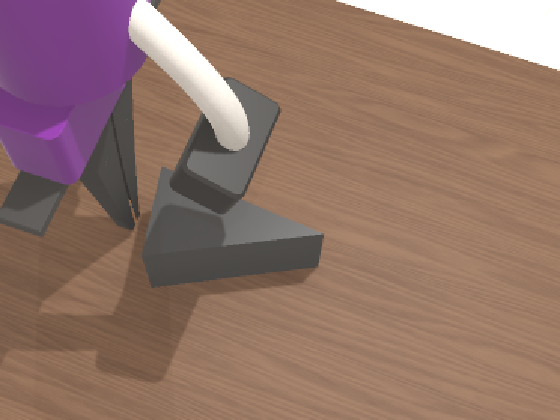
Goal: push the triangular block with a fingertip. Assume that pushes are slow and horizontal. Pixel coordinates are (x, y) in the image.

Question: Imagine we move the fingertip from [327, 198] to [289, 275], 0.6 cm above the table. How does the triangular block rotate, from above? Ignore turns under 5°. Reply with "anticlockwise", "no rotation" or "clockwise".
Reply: clockwise

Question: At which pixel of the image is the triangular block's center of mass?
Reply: [210, 235]

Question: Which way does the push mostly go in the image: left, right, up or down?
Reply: down
